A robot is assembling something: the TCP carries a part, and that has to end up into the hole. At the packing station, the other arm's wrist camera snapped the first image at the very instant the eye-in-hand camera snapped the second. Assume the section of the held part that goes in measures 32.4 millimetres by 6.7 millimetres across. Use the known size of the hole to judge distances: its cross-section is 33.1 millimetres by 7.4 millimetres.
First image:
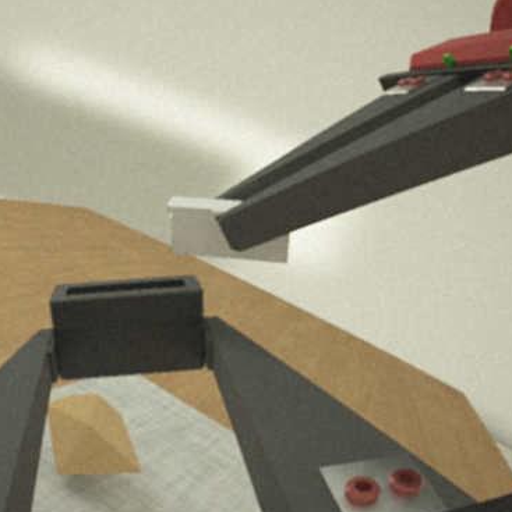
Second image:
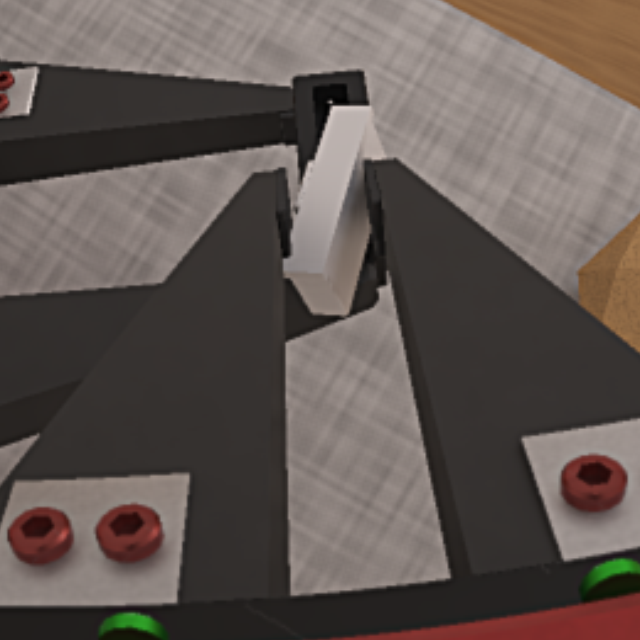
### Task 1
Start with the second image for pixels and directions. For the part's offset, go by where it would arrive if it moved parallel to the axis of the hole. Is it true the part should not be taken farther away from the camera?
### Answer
No
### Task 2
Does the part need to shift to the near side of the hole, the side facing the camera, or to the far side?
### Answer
far
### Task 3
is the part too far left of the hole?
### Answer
no
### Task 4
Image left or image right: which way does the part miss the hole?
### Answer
Image right
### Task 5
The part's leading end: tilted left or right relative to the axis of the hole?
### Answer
right
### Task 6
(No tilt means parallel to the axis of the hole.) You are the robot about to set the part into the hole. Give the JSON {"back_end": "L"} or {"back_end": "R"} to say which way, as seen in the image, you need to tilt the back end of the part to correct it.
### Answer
{"back_end": "R"}
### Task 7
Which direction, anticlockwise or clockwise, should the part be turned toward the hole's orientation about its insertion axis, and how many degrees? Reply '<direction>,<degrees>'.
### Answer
anticlockwise,19
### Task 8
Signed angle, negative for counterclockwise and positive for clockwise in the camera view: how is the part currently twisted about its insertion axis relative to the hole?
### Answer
19°
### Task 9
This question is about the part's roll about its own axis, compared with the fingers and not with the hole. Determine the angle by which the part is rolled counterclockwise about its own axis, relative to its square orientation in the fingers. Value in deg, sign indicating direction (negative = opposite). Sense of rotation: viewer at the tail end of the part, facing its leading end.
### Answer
-19
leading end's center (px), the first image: (230, 253)
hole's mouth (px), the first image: (125, 286)
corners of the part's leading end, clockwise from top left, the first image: (176, 243), (288, 253), (287, 264), (171, 253)
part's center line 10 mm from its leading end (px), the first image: (231, 220)
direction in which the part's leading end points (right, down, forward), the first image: [0.04, 0.81, 0.58]
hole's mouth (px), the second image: (335, 140)
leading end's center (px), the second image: (351, 234)
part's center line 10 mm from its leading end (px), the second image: (335, 200)
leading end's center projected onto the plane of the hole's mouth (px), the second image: (353, 259)
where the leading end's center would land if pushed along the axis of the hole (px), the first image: (230, 278)
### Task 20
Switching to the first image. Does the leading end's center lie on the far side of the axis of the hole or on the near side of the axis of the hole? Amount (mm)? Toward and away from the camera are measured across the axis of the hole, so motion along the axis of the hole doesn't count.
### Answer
4.0 mm to the far side
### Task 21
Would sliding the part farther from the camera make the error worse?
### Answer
Yes
